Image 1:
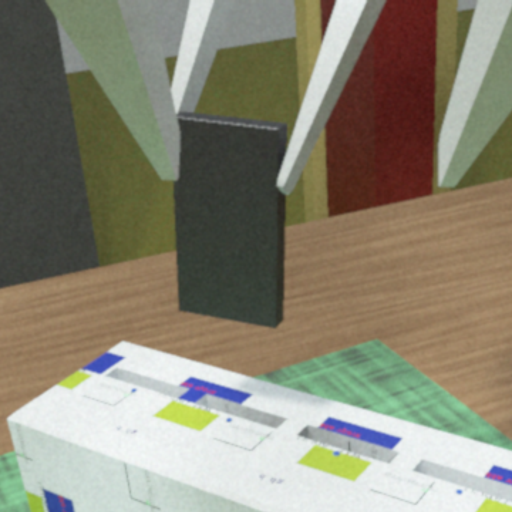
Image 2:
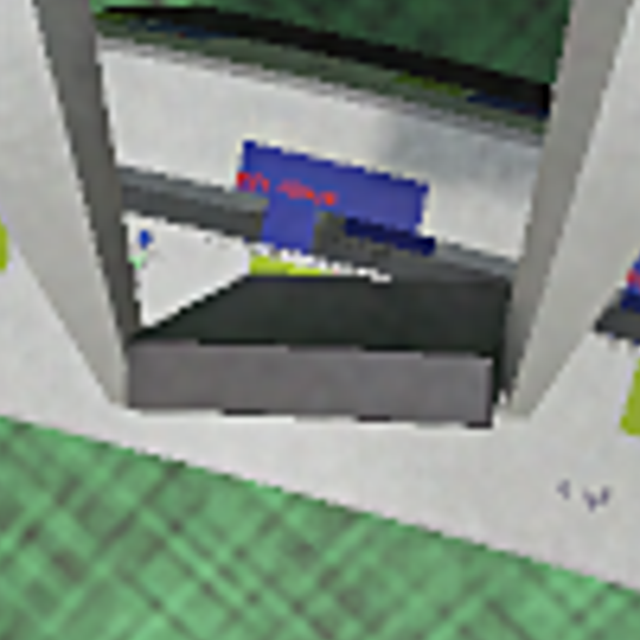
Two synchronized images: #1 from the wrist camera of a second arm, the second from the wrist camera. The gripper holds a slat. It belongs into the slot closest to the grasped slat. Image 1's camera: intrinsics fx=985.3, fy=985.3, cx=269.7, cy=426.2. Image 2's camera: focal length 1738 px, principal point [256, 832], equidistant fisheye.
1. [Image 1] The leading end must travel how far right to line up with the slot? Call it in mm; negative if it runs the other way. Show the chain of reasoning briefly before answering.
Leading end at [230, 315], slot at [240, 411]
Gap along the axis ≈ 33.3 mm
Pushed straight in, it lands at [240, 411]
Its miss has a component of 0.3 px left
Scale that way ≈ 3.2 px/mm
Offset = 0.3 / 3.2 = 0.1 mm
Answer: +0.1
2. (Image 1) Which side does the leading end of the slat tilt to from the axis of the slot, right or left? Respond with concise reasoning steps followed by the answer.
Leading end at [230, 315]
50 mm back along its center line: [228, 145]
If it were straight, that would be at [214, 147]
The difference has a component of 14.5 px right
At about 3.74 px/mm, that's 14.5 / 3.74 = 3.9 mm
Its tail end leans asin(3.9 / 50) = 4° that way, so its leading end points left
Answer: left
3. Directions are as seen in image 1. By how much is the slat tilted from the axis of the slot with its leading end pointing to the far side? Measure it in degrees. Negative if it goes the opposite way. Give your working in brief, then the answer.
Leading end at [230, 315]
50 mm back along its center line: [228, 145]
If it were straight, that would be at [214, 147]
The difference has a component of 1.4 px to the far side
At about 1.15 px/mm, that's 1.4 / 1.15 = 1.2 mm
Its tail end leans asin(1.2 / 50) = 1° that way, so its leading end points to the near side
Answer: -1
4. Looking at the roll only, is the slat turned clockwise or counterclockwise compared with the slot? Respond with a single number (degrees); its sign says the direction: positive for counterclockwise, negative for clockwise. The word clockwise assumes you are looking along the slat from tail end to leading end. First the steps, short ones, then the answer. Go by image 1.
Across its leading end, its midline runs from [183, 307] to [279, 324]
Matched to the slot, that would run from [188, 303] to [274, 329]
So it's rolled about 12° counterclockwise
Answer: +12
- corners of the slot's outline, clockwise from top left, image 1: [194, 403], [206, 394], [288, 418], [276, 429]
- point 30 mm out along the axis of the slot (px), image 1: [232, 325]
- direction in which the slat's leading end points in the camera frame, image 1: [-0.01, 0.85, 0.52]
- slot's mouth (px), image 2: [426, 261]
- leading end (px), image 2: [383, 303]
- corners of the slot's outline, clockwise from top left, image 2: [318, 209], [548, 268], [535, 315], [308, 256]
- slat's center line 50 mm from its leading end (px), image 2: [317, 369]
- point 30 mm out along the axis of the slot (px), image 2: [388, 297]
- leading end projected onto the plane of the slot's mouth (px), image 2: [426, 262]
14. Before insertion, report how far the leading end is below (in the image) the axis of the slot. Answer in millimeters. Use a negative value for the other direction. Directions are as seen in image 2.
+0.1
